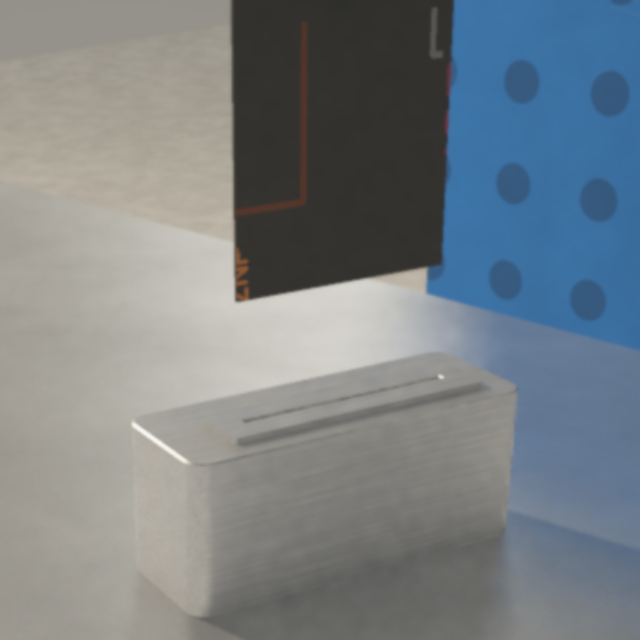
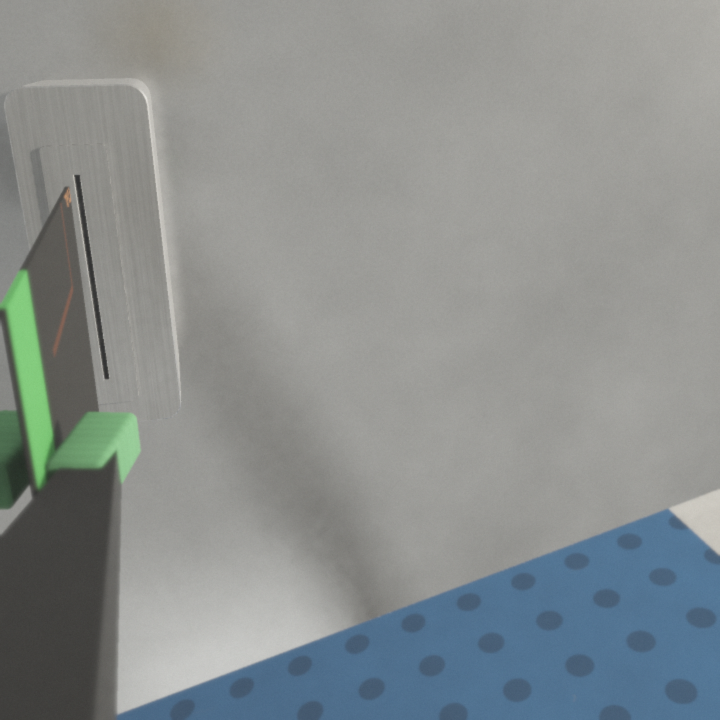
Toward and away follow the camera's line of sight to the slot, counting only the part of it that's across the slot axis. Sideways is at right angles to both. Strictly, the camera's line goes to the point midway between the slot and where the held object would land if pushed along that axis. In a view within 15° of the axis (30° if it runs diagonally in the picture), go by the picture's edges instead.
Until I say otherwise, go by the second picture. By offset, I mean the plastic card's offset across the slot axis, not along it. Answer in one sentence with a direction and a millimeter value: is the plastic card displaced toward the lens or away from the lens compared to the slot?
It is displaced 1.9 mm toward the lens.
